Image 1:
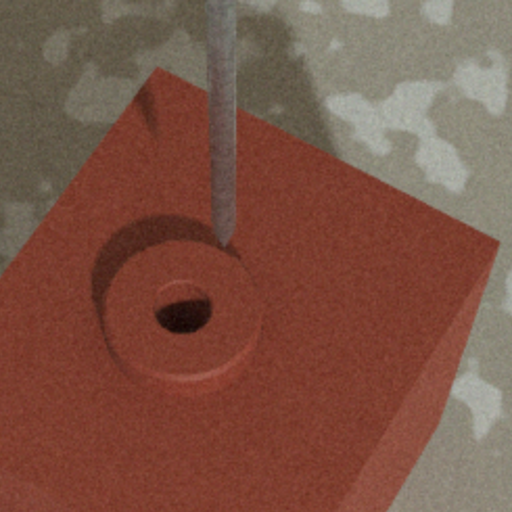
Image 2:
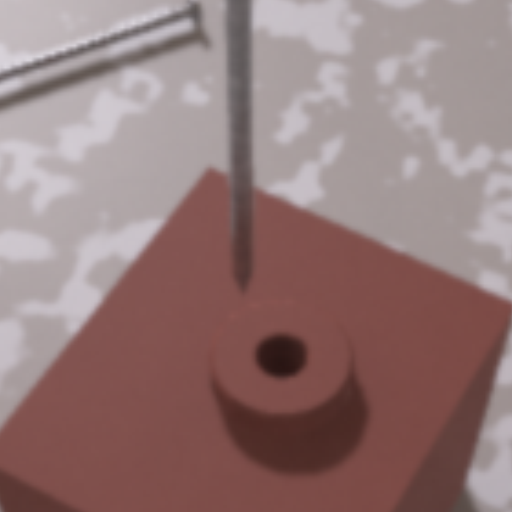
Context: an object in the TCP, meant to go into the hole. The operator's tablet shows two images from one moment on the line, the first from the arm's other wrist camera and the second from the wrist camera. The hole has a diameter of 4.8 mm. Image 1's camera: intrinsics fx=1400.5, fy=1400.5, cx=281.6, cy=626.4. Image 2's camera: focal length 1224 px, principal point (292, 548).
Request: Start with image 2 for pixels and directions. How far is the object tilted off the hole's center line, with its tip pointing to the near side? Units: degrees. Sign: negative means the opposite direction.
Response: 2
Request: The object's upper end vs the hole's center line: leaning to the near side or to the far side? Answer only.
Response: Far side
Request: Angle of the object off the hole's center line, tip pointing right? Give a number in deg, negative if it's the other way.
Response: -1
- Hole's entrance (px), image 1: (182, 307)
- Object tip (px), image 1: (224, 245)
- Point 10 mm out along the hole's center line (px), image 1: (179, 237)
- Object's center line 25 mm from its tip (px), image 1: (220, 20)
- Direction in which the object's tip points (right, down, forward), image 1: [-0.03, 0.27, 0.96]
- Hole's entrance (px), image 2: (281, 355)
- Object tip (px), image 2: (242, 292)
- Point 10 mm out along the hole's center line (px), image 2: (282, 286)
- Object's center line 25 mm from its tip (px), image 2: (239, 45)
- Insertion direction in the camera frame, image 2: [-0.01, 0.45, 0.89]
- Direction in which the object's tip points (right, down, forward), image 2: [-0.03, 0.48, 0.88]
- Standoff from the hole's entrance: 9.1 mm
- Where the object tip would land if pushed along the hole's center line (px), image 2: (245, 355)
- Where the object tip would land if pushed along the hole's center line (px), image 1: (223, 307)
